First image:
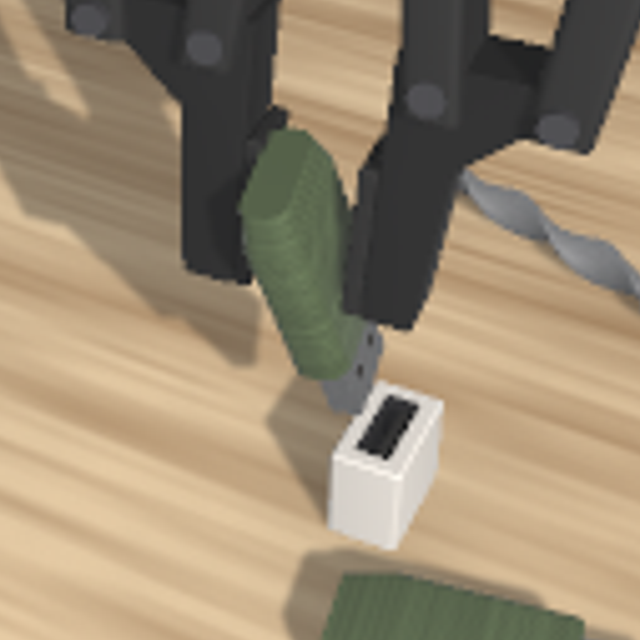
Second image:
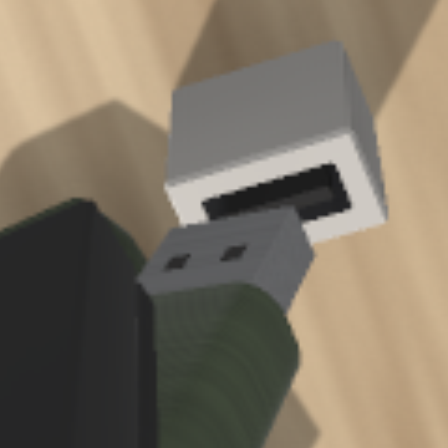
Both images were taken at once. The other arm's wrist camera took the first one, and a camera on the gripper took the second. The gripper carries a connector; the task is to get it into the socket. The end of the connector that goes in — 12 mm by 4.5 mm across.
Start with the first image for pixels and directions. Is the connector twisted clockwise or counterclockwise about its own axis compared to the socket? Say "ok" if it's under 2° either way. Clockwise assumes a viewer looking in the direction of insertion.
Counterclockwise

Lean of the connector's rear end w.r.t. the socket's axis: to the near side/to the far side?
Near side

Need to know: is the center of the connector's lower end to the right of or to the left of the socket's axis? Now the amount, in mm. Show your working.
Tip at (358, 378), socket at (388, 426)
Gap along the axis ≈ 8.6 mm
Pushed straight in, it lands at (356, 425)
Its miss has a component of 32.2 px left
Scale that way ≈ 7.33 px/mm
Offset = 32.2 / 7.33 = 4.4 mm
Final answer: 4.4 mm left

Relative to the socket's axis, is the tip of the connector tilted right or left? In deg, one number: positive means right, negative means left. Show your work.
Tip at (358, 378)
30 mm back along its center line: (303, 240)
If it were straight, that would be at (369, 200)
The difference has a component of 62.3 px left
At about 7.98 px/mm, that's 62.3 / 7.98 = 7.8 mm
Its rear end leans asin(7.8 / 30) = 15° that way, so its tip points right
Final answer: 15
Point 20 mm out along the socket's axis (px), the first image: (396, 314)
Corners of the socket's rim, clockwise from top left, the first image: (387, 394), (421, 404), (389, 460), (354, 448)
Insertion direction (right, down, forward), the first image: [0.03, 0.84, 0.54]
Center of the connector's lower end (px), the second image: (242, 240)
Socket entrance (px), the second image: (276, 204)
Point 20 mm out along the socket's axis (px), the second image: (283, 386)
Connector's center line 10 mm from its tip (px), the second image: (196, 320)
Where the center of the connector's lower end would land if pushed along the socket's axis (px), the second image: (241, 172)
